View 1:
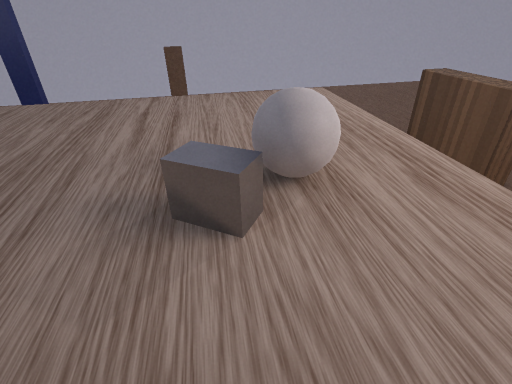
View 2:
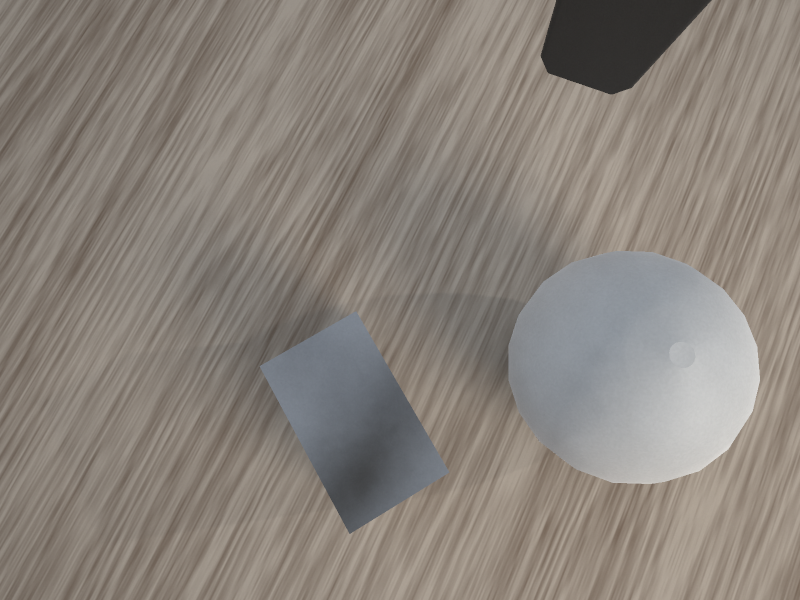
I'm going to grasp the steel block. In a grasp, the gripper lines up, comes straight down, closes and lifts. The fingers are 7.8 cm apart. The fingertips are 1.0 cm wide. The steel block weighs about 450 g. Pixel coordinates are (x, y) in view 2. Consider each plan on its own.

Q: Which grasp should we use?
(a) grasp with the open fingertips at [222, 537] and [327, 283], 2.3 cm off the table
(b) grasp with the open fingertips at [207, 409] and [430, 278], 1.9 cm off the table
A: (b)

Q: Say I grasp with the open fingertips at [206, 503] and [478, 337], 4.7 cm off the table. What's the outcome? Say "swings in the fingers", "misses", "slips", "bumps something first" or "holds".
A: misses

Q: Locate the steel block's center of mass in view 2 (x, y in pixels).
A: [358, 416]
